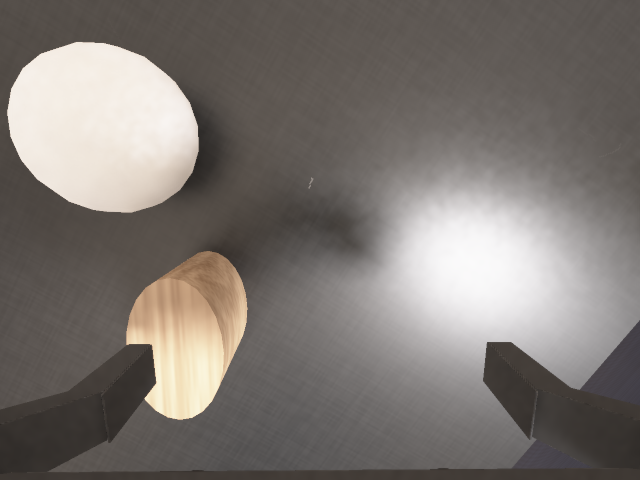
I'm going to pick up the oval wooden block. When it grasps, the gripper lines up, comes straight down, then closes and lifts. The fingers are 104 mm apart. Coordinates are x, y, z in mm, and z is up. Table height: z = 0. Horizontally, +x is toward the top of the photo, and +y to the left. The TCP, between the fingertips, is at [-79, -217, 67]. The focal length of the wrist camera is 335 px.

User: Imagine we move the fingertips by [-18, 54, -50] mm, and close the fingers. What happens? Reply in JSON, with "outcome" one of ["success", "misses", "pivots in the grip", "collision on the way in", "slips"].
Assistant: {"outcome": "success"}
